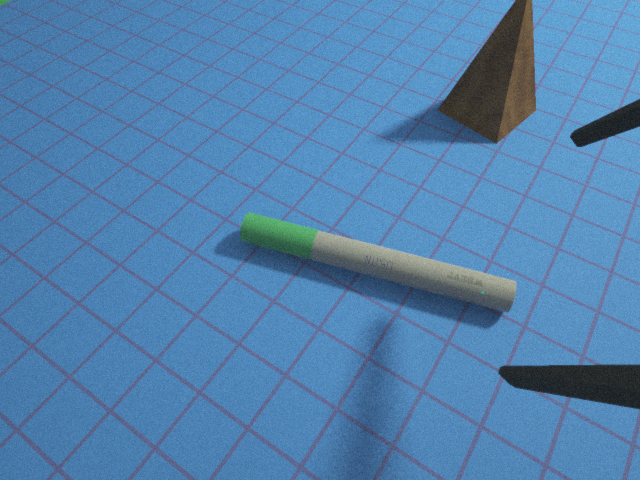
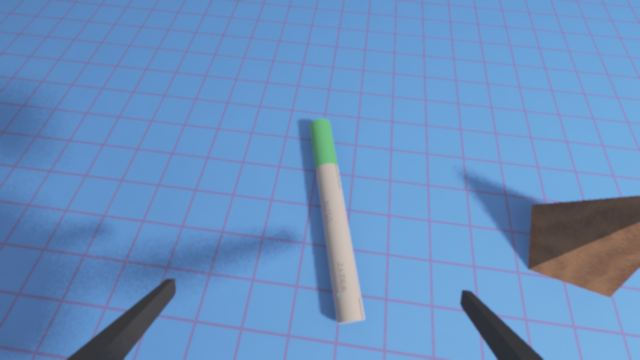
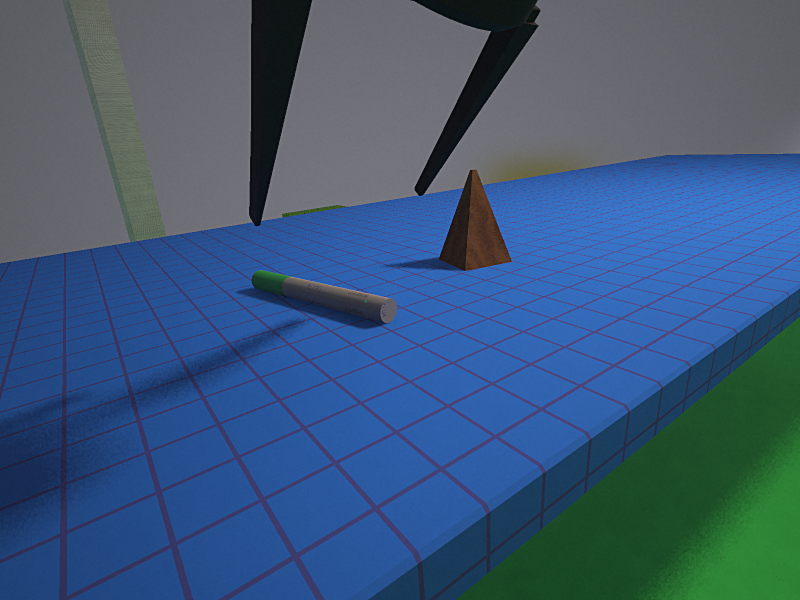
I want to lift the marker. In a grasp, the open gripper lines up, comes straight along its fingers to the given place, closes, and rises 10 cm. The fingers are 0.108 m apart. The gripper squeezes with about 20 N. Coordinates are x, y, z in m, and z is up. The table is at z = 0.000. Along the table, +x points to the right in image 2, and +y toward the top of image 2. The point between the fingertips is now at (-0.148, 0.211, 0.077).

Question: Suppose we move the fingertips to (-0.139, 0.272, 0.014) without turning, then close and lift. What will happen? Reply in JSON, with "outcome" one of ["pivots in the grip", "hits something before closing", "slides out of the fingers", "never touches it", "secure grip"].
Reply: {"outcome": "slides out of the fingers"}

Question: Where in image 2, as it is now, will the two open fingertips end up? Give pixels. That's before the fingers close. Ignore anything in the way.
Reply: (248, 204) and (415, 210)
